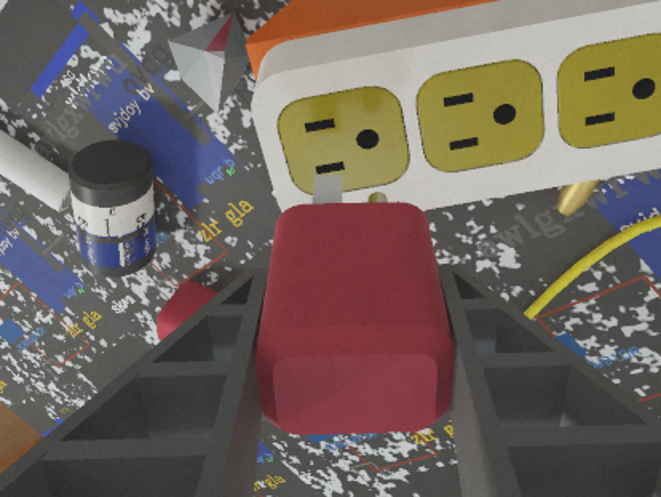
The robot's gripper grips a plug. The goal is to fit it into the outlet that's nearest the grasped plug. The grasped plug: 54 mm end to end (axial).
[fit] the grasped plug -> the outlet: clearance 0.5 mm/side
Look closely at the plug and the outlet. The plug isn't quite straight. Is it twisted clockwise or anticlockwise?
clockwise

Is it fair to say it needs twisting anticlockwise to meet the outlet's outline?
Yes

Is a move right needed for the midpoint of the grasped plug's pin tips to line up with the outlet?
no

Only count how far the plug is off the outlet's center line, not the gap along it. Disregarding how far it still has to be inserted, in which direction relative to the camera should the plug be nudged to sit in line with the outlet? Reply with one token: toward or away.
toward

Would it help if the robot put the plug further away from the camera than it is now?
No

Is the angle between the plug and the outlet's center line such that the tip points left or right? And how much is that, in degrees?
1° right

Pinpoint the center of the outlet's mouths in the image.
(344, 143)

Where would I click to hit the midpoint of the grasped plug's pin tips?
(351, 199)

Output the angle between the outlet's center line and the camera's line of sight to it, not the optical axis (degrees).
30

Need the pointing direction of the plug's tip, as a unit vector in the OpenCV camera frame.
[-0.03, -0.45, 0.89]

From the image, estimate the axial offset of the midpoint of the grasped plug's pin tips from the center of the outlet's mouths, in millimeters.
20

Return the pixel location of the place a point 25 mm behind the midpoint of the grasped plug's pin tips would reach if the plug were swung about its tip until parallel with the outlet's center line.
(356, 273)

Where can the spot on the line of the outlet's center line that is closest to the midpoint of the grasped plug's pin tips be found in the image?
(347, 186)

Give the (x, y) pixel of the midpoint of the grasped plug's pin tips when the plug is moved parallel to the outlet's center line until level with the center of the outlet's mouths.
(349, 155)
